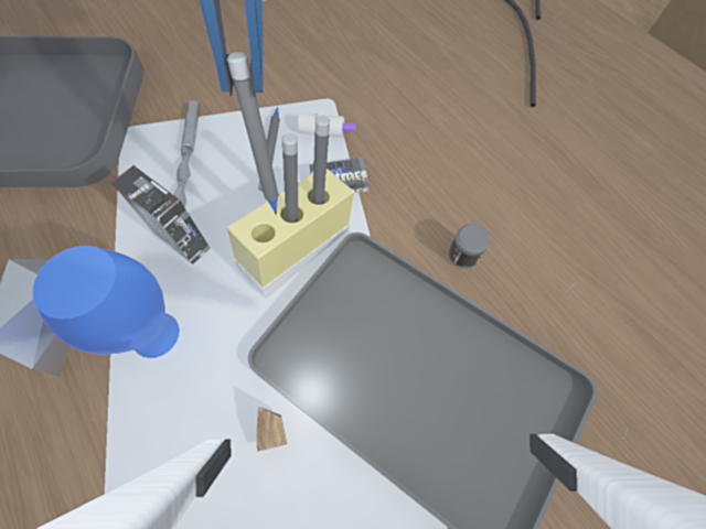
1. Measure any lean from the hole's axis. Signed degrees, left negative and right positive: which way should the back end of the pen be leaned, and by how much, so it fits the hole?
+7°

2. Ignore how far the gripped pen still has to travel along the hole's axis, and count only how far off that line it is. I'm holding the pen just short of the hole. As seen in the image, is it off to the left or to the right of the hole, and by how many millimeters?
To the right, 9.4 mm

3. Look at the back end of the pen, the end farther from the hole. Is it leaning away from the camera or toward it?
Away

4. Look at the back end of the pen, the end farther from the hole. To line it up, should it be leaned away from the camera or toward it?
Toward it
